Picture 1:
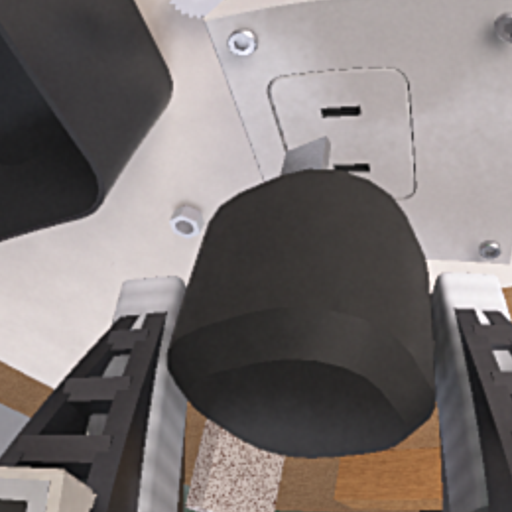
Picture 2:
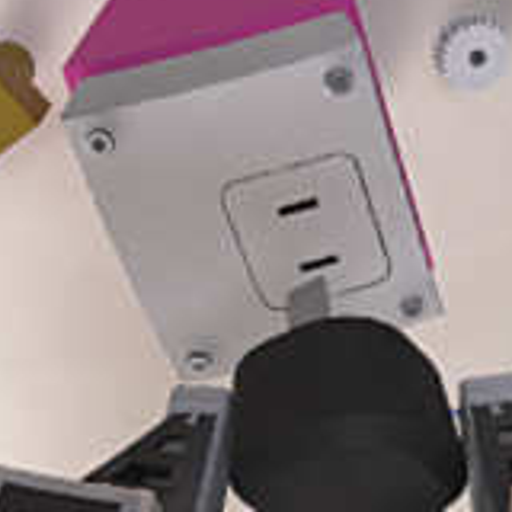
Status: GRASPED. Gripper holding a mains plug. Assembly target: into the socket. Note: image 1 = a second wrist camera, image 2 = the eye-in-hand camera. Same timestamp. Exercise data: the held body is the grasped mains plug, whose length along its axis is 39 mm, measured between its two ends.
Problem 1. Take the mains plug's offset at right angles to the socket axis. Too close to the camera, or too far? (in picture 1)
Too close.
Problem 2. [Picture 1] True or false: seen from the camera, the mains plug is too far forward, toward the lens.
True
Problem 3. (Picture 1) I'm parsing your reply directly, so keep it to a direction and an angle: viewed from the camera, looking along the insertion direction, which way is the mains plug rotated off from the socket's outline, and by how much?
counterclockwise 17°
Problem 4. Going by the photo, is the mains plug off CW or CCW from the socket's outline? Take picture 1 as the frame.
It's off 17° CCW.
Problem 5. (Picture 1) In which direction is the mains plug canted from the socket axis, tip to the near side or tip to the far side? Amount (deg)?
Far side, 3°
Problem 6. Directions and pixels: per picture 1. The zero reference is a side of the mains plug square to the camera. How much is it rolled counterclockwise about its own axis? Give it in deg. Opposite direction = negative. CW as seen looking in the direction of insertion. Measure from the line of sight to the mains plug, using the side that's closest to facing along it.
32
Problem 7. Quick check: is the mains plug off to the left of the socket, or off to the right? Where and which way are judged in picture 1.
It's off to the left.
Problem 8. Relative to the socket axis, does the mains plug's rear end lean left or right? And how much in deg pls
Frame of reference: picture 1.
Right, 4°
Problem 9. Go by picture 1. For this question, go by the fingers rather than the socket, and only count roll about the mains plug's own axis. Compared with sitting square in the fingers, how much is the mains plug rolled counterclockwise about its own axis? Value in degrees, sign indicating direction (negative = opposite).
28
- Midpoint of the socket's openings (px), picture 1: [346, 141]
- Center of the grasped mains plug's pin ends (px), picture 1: [329, 178]
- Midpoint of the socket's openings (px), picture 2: [308, 236]
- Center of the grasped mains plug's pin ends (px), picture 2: [329, 310]
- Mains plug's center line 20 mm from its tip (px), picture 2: [340, 398]
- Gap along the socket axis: 17.0 mm
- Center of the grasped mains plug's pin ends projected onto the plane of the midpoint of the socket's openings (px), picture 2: [315, 255]
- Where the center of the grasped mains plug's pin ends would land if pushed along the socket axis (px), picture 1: [343, 121]
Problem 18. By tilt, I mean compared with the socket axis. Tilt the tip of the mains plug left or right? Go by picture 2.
Left
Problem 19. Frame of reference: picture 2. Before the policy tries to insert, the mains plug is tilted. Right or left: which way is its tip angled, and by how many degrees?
Right, 4 degrees
